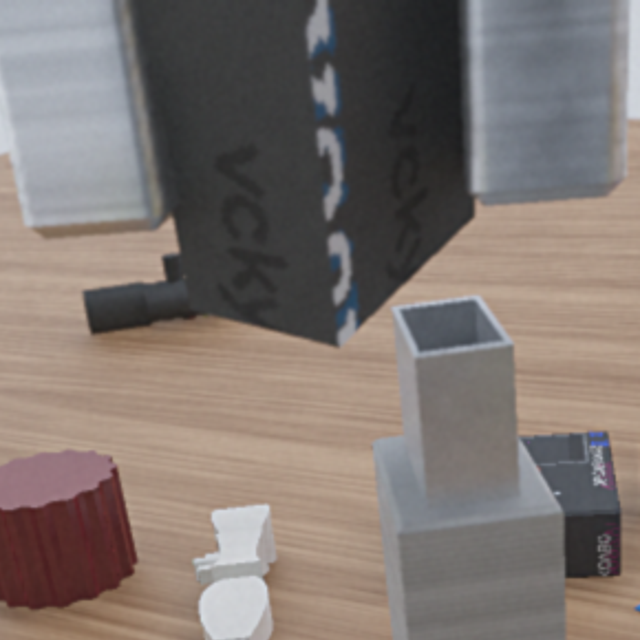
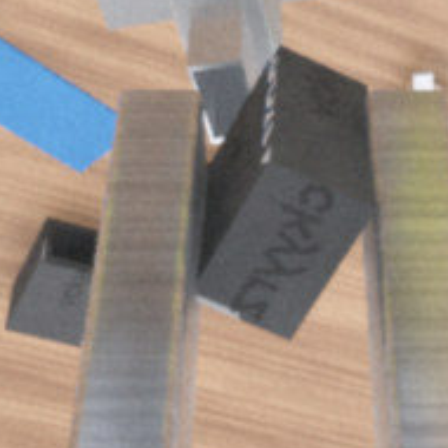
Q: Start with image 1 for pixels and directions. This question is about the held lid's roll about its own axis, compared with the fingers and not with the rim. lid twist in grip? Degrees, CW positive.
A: +27°

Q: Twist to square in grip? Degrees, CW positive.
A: -27°

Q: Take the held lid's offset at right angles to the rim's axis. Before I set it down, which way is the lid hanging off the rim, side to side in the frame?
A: Left

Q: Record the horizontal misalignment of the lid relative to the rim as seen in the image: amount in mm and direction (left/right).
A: 9 mm left

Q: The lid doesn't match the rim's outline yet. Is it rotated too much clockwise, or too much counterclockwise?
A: It's rotated too much clockwise.

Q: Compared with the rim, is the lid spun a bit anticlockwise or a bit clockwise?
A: clockwise

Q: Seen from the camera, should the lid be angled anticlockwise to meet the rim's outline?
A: Yes

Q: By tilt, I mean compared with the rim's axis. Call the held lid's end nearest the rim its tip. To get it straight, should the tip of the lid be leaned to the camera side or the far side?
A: Lean it 16° to the camera side.
